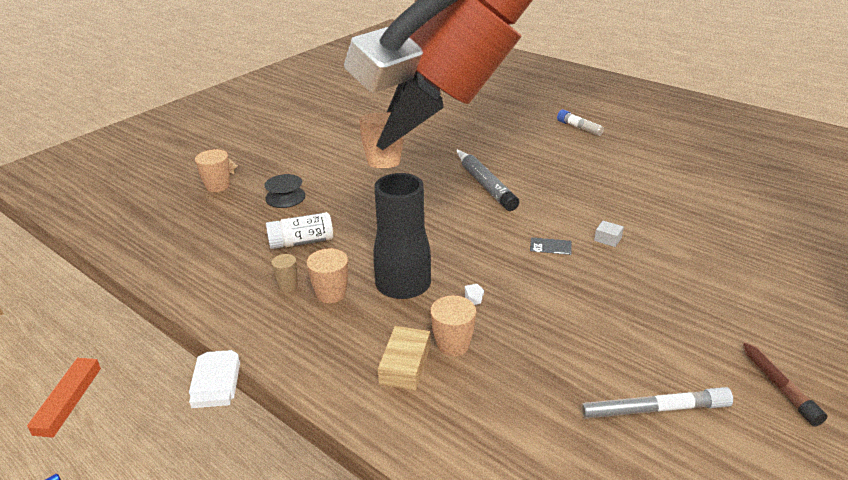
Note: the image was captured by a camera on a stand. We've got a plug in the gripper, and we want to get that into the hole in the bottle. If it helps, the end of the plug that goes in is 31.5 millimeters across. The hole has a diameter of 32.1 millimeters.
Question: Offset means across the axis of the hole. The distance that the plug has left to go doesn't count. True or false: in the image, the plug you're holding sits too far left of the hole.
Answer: True
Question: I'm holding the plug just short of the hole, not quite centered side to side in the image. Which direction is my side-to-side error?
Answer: Leftward.
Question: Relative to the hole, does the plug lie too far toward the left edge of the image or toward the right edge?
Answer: It lies too far toward the left edge.
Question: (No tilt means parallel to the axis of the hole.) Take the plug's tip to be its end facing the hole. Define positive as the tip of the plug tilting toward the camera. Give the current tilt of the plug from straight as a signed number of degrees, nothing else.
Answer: 11
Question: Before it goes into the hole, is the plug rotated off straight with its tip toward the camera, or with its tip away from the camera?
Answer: It's rotated with its tip toward the camera.
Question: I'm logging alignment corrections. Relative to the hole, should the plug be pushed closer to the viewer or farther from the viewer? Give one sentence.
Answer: It should be pushed farther from the viewer.
